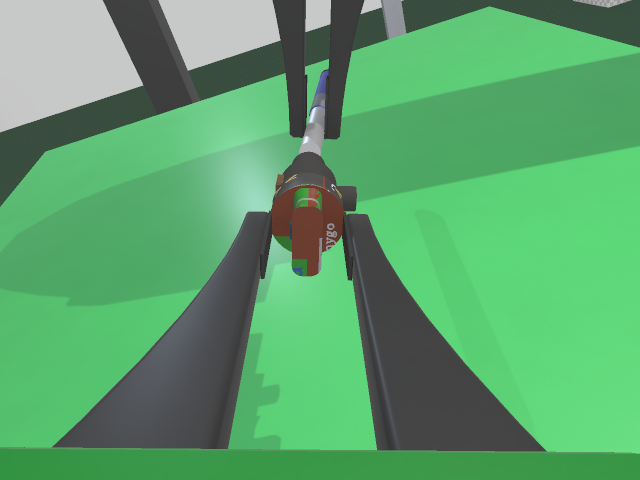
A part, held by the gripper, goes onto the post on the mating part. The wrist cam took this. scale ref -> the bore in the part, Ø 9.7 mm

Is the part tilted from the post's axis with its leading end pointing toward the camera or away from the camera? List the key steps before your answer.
Leading end at (308, 168)
50 mm back along its center line: (307, 219)
If it were straight, that would be at (293, 232)
The difference has a component of 15.1 px toward the camera
At about 3.01 px/mm, that's 15.1 / 3.01 = 5.0 mm
Its back end leans asin(5.0 / 50) = 6° that way, so its leading end points away from the camera
Final answer: away
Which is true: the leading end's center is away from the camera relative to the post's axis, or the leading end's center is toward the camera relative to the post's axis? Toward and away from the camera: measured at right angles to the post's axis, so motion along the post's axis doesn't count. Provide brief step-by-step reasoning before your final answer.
Leading end at (308, 168), post at (310, 152)
Gap along the axis ≈ 20.2 mm
Pushed straight on, it lands at (312, 150)
Its miss has a component of 2.7 px toward the camera
Scale that way ≈ 2.27 px/mm
Offset = 2.7 / 2.27 = 1.2 mm
Final answer: toward
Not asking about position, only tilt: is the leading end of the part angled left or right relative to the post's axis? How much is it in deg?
3 degrees left
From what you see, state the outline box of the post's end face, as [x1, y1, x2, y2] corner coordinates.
[299, 142, 320, 162]
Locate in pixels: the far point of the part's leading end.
(304, 184)
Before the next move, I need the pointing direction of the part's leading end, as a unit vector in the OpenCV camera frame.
[-0.02, -0.43, 0.90]
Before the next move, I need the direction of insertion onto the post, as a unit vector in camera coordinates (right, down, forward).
[0.07, -0.50, 0.86]
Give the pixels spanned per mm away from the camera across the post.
2.3
